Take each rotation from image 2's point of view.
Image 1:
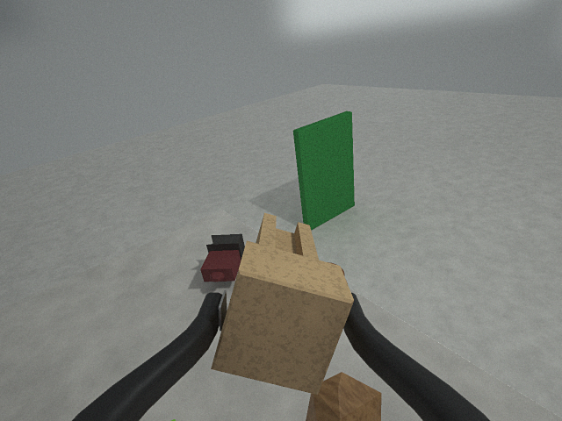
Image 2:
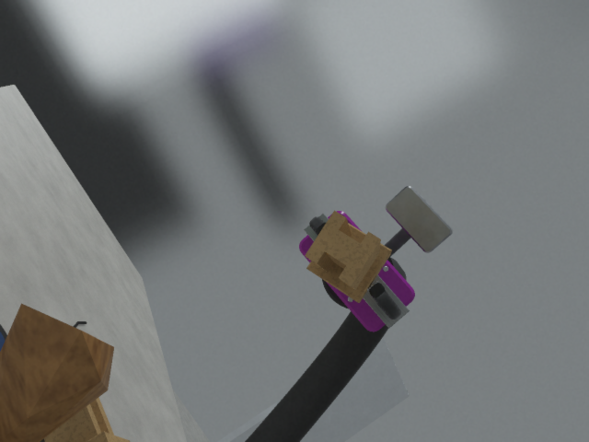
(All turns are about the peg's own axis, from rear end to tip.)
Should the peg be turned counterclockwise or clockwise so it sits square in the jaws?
Clockwise
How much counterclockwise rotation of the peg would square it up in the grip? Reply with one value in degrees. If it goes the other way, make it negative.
-16
